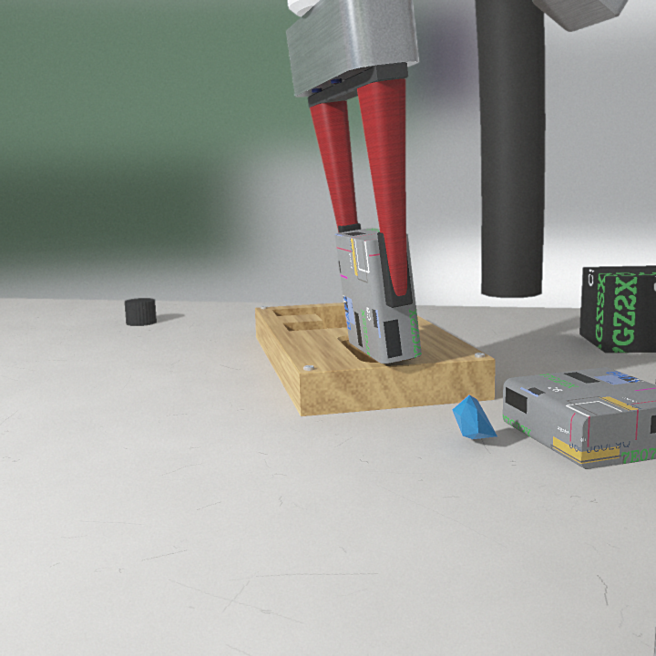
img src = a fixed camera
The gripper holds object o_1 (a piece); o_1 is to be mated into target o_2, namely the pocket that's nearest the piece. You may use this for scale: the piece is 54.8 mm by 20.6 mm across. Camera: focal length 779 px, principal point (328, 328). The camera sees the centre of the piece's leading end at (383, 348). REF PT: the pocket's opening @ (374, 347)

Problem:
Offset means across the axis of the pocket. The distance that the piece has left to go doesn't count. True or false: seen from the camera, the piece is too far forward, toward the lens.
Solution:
True
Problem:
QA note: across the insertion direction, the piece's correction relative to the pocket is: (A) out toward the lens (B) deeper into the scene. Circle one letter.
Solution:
B
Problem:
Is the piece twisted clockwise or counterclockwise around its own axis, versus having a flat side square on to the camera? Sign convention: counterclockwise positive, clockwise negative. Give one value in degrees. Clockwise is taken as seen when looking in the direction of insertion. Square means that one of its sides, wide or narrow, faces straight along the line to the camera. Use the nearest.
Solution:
18
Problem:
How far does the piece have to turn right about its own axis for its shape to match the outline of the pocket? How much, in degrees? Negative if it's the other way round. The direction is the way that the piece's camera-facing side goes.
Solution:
-3
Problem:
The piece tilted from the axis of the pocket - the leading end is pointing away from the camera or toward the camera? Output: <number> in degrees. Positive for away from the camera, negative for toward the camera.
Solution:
1
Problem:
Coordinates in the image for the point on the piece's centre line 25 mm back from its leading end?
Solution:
(377, 298)
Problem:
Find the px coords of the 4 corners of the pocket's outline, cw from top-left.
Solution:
(338, 336), (382, 334), (415, 358), (365, 362)
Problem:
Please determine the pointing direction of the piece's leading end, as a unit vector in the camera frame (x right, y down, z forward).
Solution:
[0.14, 0.97, 0.21]
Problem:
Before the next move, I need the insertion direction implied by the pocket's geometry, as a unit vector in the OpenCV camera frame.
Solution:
[0.02, 0.98, 0.20]
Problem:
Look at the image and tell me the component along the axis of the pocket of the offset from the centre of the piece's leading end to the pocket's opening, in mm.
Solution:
3
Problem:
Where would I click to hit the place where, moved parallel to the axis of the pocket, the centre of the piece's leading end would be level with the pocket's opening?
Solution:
(383, 354)
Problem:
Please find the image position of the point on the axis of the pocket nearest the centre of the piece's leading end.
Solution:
(374, 341)
